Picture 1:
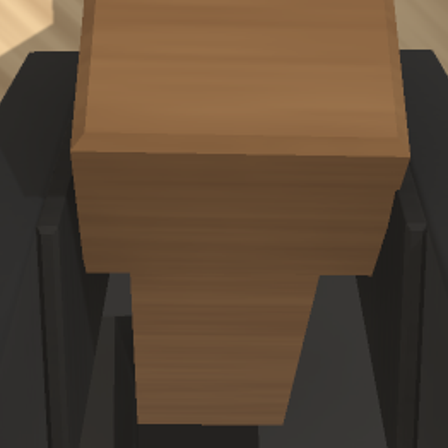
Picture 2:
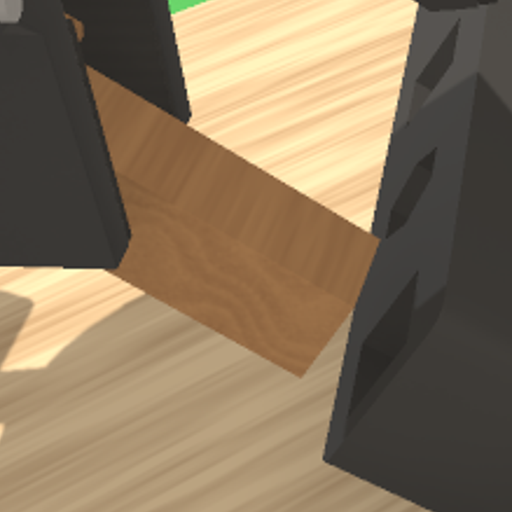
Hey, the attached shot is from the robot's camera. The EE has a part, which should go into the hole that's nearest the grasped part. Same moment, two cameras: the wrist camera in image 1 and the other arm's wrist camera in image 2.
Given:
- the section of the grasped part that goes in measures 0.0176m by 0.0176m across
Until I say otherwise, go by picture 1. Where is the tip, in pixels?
(211, 352)
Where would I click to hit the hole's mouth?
(184, 380)
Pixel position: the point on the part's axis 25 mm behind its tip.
(218, 270)
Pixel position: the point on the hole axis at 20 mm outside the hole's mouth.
(171, 323)
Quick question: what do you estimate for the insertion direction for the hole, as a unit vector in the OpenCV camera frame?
[0.03, 0.62, 0.79]
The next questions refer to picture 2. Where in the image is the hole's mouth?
(383, 343)
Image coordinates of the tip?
(340, 308)
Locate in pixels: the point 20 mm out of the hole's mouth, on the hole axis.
(265, 283)
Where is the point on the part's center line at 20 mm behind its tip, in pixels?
(223, 241)
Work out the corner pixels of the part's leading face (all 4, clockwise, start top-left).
(380, 239), (354, 307), (301, 378), (328, 309)
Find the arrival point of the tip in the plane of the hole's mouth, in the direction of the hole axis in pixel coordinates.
(383, 330)
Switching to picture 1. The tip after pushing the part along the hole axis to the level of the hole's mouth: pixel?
(214, 372)
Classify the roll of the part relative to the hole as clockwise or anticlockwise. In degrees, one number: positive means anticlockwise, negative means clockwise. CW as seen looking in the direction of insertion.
-2.6
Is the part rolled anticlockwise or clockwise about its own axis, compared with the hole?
Clockwise
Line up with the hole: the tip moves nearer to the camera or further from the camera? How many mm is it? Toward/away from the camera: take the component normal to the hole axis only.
Nearer, 0.1 mm
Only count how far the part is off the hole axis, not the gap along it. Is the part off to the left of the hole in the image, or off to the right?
It's off to the right.
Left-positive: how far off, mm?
-4.0 mm
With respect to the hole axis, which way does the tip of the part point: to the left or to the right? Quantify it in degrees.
Left, 5.1°
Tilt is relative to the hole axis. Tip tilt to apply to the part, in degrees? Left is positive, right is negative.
-5.1°
